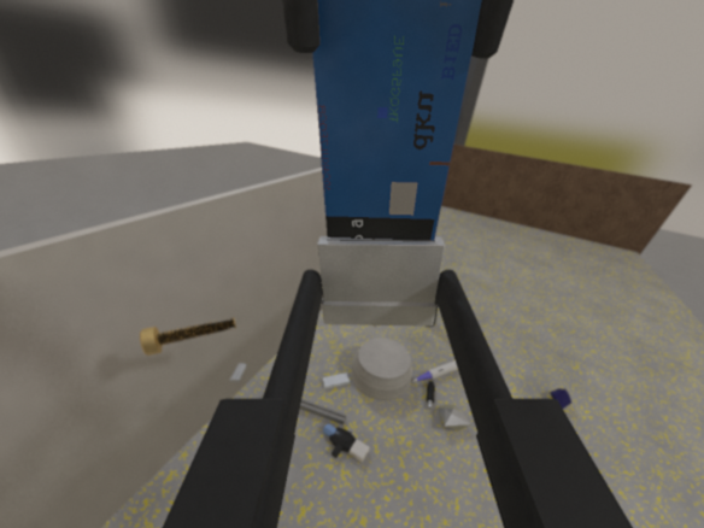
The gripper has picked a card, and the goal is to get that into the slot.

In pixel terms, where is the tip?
(380, 239)

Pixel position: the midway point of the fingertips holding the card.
(393, 49)

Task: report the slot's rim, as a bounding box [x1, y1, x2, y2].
[327, 239, 434, 241]

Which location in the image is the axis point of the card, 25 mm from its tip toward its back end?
(383, 189)

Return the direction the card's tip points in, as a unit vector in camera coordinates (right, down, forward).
[-0.02, 0.77, 0.64]

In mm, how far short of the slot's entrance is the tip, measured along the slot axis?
1 mm

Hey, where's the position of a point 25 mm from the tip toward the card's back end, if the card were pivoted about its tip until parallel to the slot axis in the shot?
(382, 187)

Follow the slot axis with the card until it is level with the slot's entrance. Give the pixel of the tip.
(380, 240)

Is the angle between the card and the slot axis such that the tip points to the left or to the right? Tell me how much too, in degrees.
1° left

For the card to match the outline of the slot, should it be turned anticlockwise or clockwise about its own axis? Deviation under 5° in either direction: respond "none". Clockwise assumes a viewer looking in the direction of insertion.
none

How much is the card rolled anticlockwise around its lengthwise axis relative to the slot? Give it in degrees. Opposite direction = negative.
0

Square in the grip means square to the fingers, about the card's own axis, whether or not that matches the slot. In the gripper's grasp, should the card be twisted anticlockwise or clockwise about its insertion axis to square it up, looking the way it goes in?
Anticlockwise

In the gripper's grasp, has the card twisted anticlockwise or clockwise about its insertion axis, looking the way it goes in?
Clockwise

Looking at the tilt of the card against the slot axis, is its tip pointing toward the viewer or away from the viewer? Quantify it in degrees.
4° away

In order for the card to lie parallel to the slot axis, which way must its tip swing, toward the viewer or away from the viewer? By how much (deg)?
4° toward
